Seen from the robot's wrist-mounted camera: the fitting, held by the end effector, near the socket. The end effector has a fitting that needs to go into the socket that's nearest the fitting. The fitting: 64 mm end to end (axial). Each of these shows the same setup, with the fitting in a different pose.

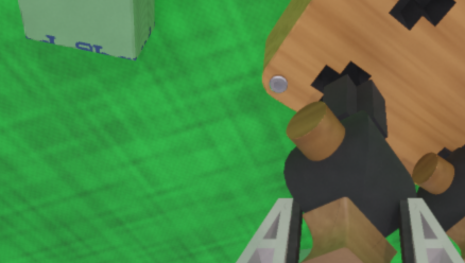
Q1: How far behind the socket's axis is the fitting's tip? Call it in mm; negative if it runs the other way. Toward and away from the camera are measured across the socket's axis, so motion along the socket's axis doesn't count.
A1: 1
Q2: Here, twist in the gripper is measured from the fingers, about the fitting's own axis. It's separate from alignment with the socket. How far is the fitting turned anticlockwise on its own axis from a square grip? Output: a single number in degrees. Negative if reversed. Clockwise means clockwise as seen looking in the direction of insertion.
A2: 32
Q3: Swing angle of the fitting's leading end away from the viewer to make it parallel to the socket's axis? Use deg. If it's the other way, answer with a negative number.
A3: 5
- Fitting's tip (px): [351, 101]
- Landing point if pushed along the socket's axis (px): [350, 92]

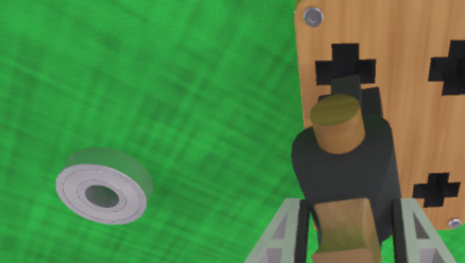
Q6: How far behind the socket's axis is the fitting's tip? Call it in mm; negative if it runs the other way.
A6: 5
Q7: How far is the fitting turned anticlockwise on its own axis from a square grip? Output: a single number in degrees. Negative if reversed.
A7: 11
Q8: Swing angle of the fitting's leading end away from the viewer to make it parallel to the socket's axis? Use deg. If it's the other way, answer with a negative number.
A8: 4
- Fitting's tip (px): [350, 101]
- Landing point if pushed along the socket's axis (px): [348, 85]

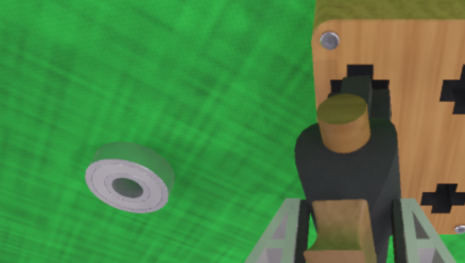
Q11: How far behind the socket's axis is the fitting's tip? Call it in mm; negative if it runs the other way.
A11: -3
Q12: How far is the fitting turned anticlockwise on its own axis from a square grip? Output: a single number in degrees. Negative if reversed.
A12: 8
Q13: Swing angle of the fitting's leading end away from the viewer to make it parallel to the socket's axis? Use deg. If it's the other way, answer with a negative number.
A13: 0
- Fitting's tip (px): [360, 101]
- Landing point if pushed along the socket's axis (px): [359, 82]

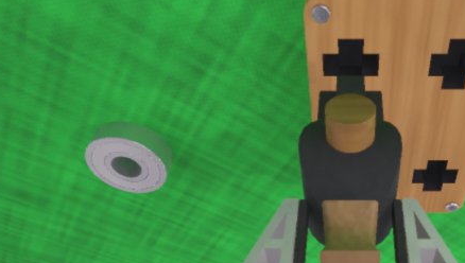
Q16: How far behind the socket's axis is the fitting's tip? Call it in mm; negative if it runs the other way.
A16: 0
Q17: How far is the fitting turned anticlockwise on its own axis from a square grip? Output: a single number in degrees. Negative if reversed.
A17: 0
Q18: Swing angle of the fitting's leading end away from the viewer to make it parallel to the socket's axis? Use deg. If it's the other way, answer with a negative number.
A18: 0
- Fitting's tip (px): [350, 101]
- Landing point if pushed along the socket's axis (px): [350, 64]

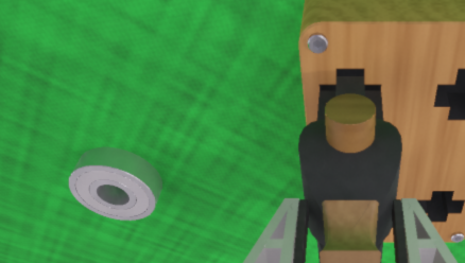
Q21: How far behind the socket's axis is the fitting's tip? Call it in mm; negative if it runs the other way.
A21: 0
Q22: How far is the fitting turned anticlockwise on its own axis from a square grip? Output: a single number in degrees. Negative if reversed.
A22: 0
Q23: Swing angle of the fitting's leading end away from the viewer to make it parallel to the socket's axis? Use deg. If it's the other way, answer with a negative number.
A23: 0
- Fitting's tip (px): [350, 101]
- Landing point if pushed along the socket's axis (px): [350, 95]
